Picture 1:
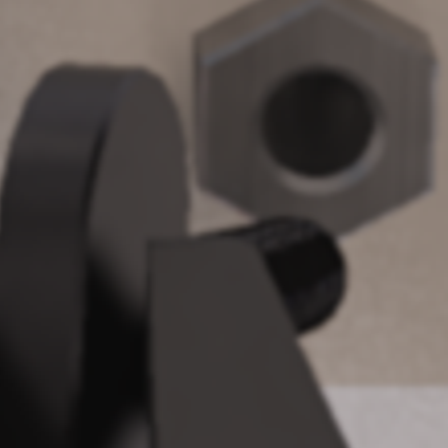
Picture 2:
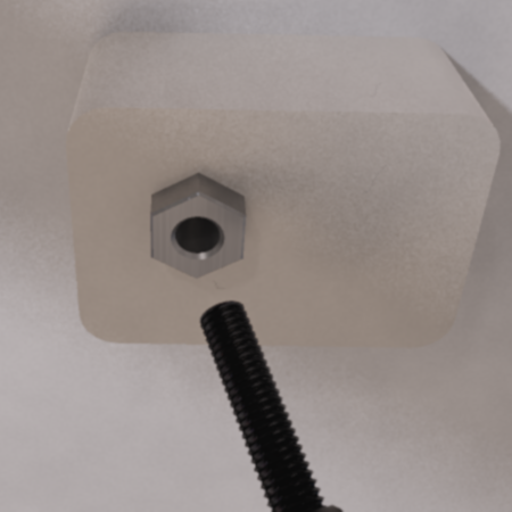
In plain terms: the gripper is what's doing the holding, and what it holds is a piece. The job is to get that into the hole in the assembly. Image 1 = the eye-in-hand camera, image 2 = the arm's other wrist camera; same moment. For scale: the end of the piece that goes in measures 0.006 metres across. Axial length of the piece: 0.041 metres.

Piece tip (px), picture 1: (293, 274)
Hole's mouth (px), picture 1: (318, 128)
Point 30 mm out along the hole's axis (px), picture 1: (380, 358)
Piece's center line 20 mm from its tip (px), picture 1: (184, 307)
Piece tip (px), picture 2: (221, 313)
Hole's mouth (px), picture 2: (197, 238)
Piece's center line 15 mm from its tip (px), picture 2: (265, 426)
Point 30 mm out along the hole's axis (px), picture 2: (198, 401)
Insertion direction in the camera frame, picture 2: [0.00, -0.54, 0.84]
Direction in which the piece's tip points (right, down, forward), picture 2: [-0.31, -0.75, 0.59]
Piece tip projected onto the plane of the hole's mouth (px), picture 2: (217, 230)
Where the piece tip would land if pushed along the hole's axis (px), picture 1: (267, 152)
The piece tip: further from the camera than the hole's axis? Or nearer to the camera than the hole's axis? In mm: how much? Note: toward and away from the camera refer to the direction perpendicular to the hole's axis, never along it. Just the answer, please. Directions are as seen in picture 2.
1 mm nearer
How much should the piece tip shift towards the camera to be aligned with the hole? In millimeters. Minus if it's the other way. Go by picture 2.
-1
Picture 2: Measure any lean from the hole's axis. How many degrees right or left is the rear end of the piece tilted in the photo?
18° right.
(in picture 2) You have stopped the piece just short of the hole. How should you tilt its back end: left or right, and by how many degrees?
Left, 18°
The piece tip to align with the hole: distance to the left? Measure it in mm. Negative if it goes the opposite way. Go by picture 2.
3
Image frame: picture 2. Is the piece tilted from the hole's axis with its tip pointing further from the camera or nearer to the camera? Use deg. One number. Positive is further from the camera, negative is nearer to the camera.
-19
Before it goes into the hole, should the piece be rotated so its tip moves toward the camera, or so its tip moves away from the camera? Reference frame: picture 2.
It should be rotated so its tip moves away from the camera.
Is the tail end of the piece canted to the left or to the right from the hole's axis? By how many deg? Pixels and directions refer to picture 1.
14° left
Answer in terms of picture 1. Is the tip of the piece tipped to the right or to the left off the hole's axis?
Right
